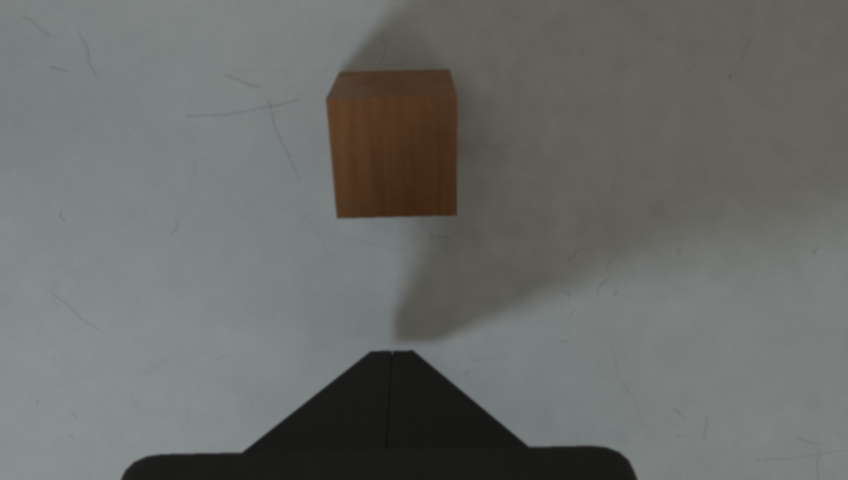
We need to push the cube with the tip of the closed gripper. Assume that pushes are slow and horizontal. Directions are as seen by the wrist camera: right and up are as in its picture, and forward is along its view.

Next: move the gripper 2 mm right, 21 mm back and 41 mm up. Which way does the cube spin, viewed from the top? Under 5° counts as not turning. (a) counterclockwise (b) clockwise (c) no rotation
c

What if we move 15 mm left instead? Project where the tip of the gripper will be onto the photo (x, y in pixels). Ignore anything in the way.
[323, 360]

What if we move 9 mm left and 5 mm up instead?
[352, 338]
